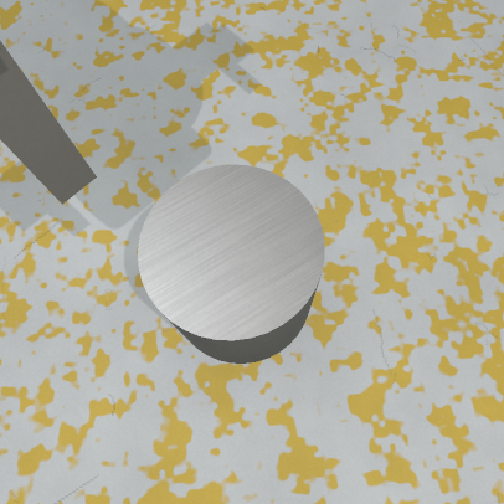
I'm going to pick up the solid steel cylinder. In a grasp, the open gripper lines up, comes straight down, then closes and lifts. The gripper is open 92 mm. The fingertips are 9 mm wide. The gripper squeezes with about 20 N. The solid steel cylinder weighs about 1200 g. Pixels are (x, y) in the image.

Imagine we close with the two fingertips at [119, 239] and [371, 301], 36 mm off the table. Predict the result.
It's held firmly, and lifts cleanly.
